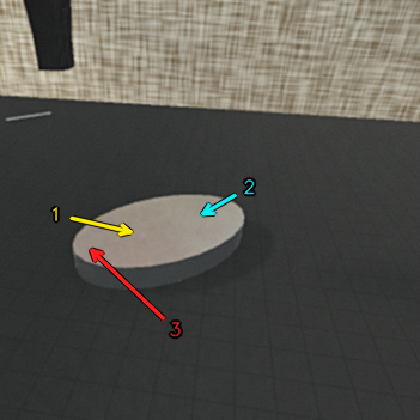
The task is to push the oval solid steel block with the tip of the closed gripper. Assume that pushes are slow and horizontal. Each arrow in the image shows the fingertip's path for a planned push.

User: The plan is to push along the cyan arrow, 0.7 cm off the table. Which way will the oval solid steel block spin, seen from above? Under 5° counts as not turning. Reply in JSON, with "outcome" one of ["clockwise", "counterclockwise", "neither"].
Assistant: {"outcome": "neither"}
